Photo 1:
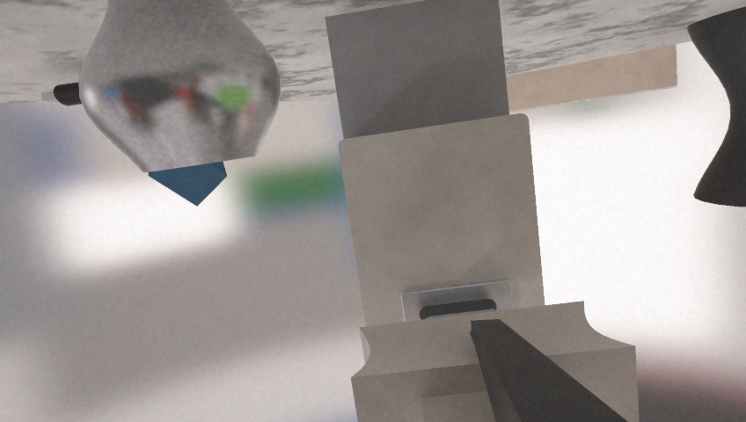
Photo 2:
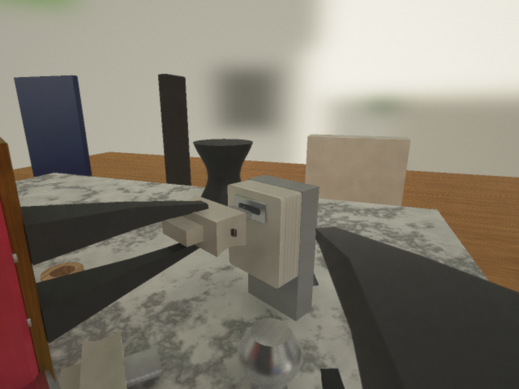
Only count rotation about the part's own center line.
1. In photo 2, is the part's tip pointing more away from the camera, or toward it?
Away
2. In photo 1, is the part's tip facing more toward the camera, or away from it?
Away
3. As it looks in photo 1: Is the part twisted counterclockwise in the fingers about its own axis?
Yes
